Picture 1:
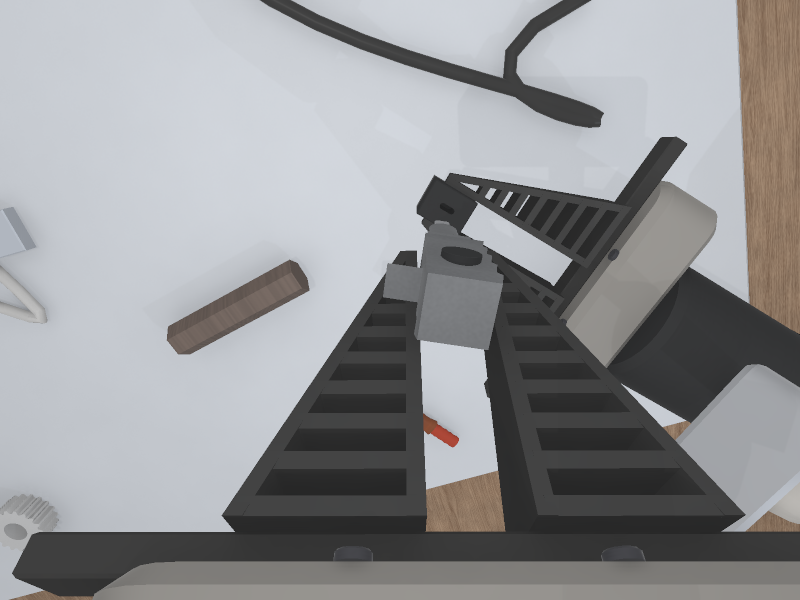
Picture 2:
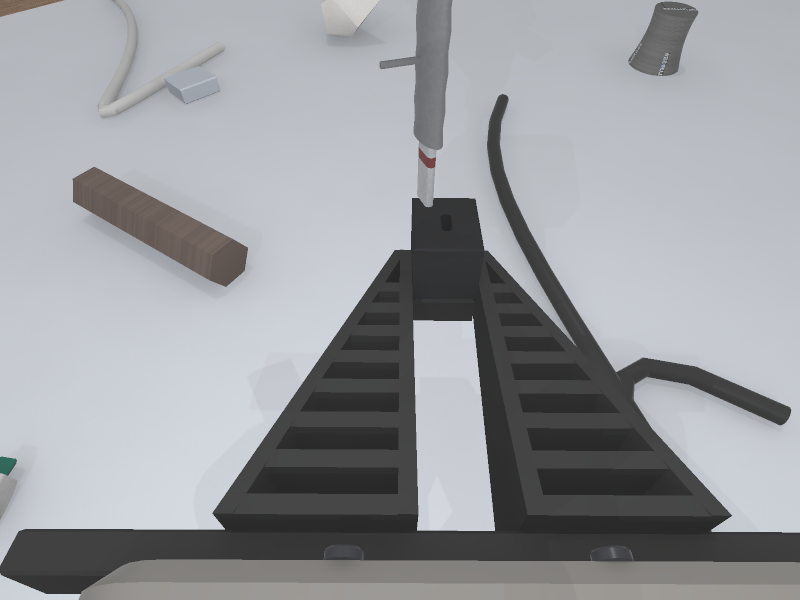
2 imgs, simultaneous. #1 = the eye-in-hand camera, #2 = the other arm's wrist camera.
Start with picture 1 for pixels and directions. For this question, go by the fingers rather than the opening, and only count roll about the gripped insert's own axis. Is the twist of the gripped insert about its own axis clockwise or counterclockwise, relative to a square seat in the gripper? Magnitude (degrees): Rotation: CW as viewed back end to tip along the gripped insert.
8 deg clockwise
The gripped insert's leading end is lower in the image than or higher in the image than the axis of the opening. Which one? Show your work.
Tip at (441, 223), opening at (447, 208)
Gap along the axis ≈ 5.9 mm
Pushed straight in, it lands at (441, 220)
Its miss has a component of 11.9 px down in the image
Scale that way ≈ 2.63 px/mm
Offset = 11.9 / 2.63 = 4.5 mm
=> Lower
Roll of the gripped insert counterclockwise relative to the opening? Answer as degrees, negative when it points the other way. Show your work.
Across its tip, its midline runs from (434, 222) to (449, 224)
Matched to the opening, that would run from (435, 219) to (448, 227)
So it's rolled about 22° counterclockwise
=> 22
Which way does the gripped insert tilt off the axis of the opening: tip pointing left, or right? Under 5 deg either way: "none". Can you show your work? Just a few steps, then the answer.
Tip at (441, 223)
50 mm back along its center line: (447, 253)
If it were straight, that would be at (450, 254)
The difference has a component of 2.9 px left
At about 3.7 px/mm, that's 2.9 / 3.7 = 0.8 mm
Its back end leans asin(0.8 / 50) = 1° that way, so its tip points right
=> none
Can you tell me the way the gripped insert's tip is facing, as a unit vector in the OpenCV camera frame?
[0.05, -0.33, 0.94]
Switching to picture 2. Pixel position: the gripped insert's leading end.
(424, 200)
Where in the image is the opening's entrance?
(446, 221)
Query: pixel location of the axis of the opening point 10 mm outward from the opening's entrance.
(450, 182)
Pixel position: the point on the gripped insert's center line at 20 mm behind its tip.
(429, 104)
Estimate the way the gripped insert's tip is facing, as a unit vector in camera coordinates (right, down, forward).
[0.00, 0.68, 0.73]
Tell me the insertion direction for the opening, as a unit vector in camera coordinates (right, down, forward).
[-0.01, 0.67, 0.74]
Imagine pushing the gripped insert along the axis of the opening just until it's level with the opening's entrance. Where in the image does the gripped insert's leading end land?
(423, 222)
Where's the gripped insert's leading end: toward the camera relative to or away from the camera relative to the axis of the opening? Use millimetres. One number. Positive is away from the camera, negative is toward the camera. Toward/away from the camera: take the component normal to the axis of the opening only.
-0.8
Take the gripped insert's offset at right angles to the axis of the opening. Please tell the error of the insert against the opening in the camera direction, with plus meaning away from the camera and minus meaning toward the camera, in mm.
-0.8 mm
